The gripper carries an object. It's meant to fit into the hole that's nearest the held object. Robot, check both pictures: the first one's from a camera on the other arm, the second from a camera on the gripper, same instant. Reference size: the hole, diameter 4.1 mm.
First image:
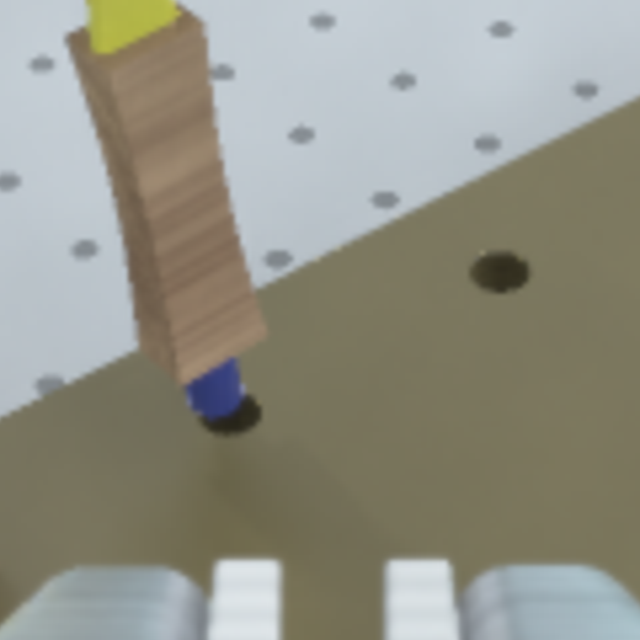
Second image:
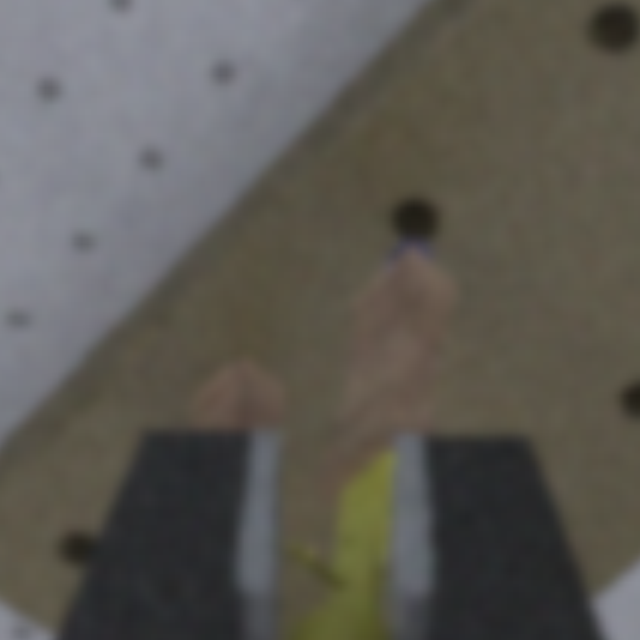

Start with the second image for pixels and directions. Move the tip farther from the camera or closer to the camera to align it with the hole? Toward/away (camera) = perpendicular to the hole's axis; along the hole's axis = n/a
Closer
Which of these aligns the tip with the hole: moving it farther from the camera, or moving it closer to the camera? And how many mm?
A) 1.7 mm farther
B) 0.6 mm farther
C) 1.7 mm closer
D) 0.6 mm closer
C
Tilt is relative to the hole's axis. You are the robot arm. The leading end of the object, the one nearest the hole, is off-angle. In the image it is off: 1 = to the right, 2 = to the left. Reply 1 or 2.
1
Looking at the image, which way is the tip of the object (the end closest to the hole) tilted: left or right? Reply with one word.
right
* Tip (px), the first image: (216, 400)
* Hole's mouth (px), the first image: (229, 412)
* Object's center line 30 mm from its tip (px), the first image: (135, 31)
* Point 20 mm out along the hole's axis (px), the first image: (212, 181)
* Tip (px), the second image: (412, 258)
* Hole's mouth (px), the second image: (415, 222)
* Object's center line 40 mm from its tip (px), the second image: (357, 572)
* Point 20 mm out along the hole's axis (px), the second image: (421, 356)
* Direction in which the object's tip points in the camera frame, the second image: [0.10, -0.57, 0.82]
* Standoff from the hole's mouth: 2.8 mm
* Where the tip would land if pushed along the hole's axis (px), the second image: (411, 241)
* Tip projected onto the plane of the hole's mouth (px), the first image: (218, 430)
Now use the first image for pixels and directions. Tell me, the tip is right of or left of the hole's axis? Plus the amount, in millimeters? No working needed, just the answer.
Left, 0.8 mm
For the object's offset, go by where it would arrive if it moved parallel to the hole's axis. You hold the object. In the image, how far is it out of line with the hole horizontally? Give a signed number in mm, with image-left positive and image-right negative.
+0.8 mm
